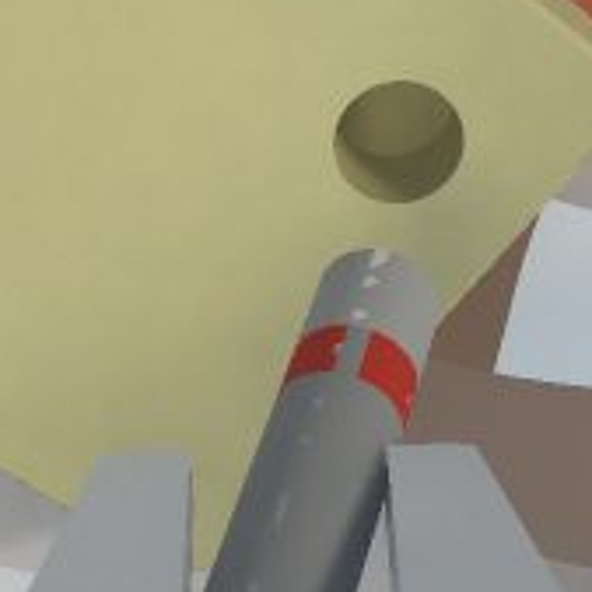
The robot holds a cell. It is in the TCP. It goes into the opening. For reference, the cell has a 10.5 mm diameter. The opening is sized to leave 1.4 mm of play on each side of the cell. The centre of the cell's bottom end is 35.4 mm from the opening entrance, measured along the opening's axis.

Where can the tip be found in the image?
(380, 296)

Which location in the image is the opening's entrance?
(398, 143)

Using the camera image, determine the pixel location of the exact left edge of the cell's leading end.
(323, 294)

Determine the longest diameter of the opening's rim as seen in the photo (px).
131 px

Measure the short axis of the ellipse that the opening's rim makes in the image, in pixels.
121 px

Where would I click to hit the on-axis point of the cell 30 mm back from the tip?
(295, 547)

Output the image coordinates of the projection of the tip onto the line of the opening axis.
(425, 307)

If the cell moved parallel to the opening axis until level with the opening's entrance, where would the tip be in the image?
(360, 133)

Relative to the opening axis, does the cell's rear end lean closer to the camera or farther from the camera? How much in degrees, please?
farther, 9 degrees

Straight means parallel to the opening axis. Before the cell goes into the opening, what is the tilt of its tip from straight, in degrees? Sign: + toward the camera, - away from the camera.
+9°

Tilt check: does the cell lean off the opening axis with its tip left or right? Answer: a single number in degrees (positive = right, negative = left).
17

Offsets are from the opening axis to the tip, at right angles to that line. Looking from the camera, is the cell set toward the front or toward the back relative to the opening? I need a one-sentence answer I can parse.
It is set toward the front.

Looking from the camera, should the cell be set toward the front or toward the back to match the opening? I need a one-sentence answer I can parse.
It should be set toward the back.

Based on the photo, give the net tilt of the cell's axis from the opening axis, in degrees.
19 degrees
